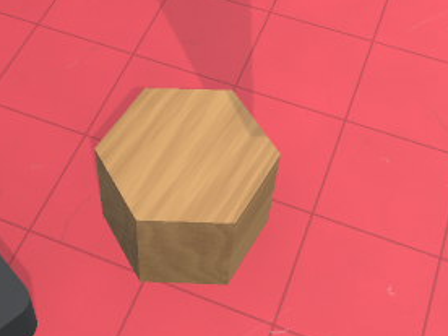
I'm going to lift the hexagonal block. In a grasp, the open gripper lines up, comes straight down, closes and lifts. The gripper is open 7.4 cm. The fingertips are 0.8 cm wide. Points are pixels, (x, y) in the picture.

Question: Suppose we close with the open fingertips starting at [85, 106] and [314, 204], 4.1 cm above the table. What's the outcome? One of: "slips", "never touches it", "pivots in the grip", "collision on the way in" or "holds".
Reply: never touches it
